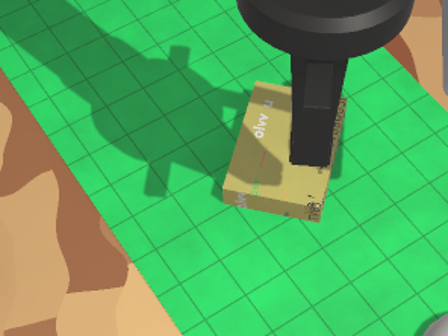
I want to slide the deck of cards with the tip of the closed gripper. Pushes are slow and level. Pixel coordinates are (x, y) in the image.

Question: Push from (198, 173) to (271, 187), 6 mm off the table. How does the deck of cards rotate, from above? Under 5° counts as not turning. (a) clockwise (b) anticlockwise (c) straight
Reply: b
